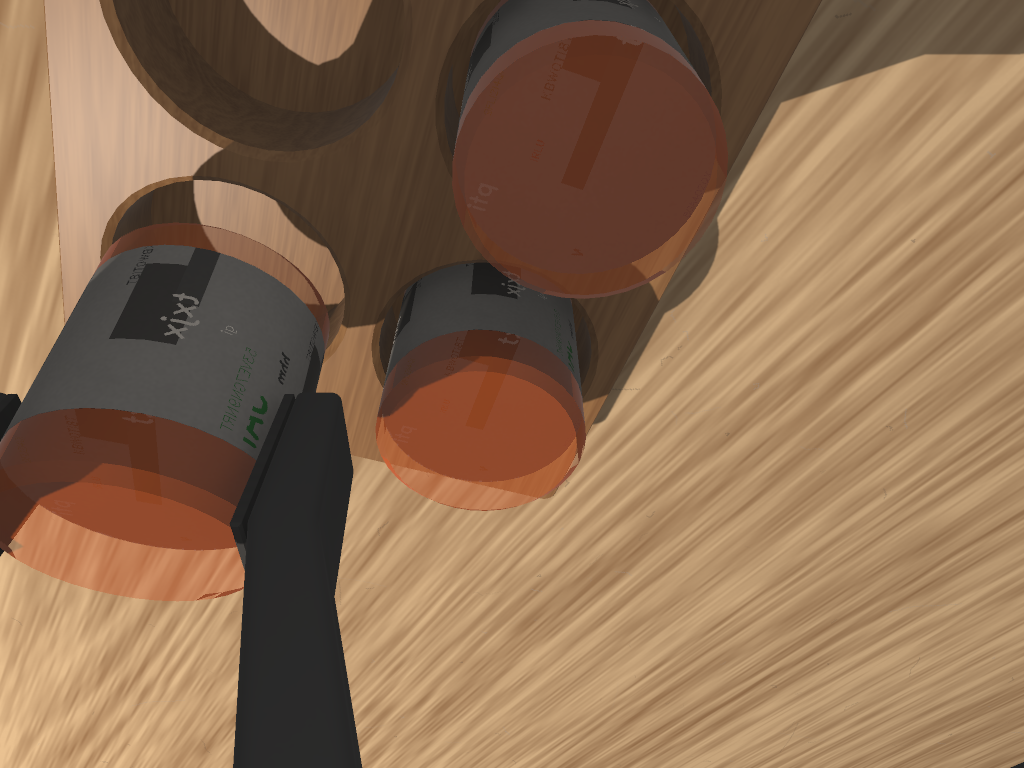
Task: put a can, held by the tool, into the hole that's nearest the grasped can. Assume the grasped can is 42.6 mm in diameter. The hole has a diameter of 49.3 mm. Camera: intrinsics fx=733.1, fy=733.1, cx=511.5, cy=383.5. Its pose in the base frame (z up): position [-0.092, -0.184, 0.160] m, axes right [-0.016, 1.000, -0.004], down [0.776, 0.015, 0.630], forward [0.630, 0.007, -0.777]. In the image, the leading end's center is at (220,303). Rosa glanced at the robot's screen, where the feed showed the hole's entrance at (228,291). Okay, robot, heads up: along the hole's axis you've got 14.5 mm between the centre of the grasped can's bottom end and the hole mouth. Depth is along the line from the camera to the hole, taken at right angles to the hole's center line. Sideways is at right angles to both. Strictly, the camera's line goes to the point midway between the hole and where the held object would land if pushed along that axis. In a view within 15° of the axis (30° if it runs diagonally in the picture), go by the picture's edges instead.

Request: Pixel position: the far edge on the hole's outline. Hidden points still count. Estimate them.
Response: (186,364)

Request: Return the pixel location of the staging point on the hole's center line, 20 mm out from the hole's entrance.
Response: (197,346)

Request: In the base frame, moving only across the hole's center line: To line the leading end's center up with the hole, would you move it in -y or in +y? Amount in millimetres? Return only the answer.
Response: 4 mm -y

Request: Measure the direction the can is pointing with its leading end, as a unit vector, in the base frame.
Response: [-0.20, 0.01, -0.98]

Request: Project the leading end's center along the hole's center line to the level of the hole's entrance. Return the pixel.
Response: (242,265)

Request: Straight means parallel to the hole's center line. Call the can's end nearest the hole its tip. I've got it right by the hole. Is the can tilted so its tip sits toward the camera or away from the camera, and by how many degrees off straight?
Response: Tip toward the camera, 10°

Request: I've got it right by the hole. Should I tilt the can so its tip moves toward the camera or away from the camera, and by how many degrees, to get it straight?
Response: Tip away from the camera, 10°

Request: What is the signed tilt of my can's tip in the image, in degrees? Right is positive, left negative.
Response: -6°

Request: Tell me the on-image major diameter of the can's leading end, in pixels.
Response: 214

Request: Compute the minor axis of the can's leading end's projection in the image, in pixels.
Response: 130

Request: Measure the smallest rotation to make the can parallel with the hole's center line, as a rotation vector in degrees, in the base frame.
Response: [-1, -12, 0]

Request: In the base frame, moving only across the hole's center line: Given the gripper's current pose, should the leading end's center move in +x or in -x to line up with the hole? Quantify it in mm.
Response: 6 mm +x

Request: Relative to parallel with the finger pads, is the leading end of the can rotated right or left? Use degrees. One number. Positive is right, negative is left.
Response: 1

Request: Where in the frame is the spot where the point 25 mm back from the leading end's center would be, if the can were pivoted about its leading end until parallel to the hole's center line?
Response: (174,384)

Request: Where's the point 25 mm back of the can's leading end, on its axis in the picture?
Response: (182,405)

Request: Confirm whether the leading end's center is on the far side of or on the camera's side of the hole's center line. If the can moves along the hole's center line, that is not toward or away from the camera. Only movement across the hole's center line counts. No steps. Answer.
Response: camera's side

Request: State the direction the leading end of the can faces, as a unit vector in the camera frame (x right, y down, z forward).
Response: [0.02, -0.77, 0.63]
